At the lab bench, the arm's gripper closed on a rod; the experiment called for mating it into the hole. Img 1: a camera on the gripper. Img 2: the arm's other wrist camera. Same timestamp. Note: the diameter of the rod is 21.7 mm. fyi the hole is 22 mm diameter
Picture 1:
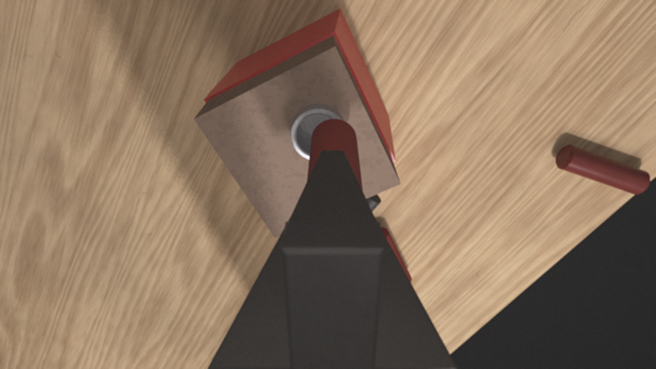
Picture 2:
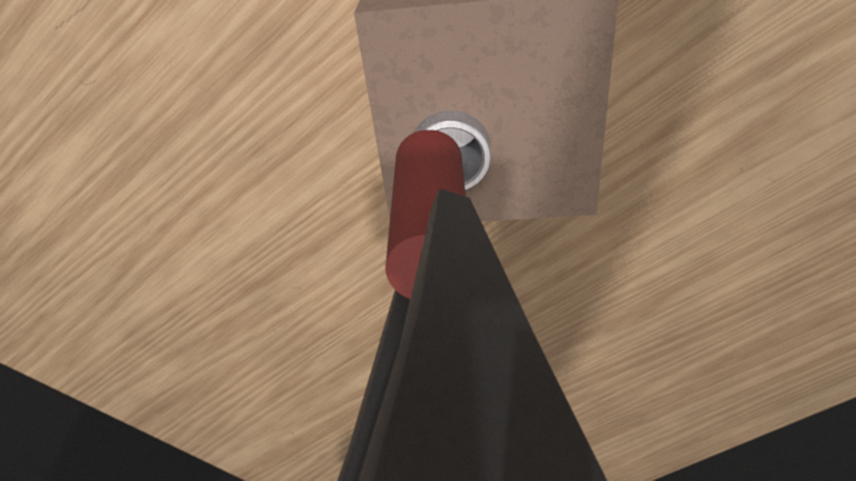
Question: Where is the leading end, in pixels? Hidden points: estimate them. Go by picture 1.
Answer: (334, 140)
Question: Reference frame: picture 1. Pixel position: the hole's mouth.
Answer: (318, 136)
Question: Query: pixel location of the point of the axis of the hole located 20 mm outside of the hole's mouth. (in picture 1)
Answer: (318, 153)
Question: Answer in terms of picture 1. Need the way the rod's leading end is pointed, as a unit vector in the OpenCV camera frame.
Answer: [0.01, -0.51, 0.86]
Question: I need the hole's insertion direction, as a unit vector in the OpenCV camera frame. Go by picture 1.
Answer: [-0.01, -0.48, 0.88]
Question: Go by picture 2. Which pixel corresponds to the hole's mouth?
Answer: (450, 159)
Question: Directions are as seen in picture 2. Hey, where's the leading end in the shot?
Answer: (428, 159)
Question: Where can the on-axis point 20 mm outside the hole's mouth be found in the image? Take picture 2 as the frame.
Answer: (449, 191)
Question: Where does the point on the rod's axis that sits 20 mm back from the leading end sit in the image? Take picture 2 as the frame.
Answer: (428, 192)
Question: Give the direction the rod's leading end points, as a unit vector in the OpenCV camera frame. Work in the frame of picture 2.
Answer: [0.00, -0.60, 0.80]
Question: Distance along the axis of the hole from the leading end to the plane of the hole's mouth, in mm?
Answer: 5 mm
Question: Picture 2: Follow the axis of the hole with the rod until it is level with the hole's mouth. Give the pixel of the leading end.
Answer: (429, 151)
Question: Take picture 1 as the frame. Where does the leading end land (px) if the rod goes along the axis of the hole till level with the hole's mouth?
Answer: (333, 136)
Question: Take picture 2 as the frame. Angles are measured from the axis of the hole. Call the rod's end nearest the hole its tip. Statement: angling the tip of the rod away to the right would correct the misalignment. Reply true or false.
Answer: true
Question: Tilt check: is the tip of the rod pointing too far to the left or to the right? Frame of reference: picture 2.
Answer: left
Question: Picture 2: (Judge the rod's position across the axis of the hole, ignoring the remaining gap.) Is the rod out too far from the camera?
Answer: No
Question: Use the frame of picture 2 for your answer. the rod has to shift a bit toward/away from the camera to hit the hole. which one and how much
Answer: away, 2 mm
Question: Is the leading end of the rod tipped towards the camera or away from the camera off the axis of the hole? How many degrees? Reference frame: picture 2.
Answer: 1 degree away
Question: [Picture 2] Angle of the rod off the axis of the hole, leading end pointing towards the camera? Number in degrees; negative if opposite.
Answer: -1
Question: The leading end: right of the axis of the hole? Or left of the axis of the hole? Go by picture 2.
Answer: left
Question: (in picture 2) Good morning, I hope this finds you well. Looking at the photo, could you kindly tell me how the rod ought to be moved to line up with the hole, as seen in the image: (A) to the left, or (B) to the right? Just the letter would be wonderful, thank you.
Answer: B
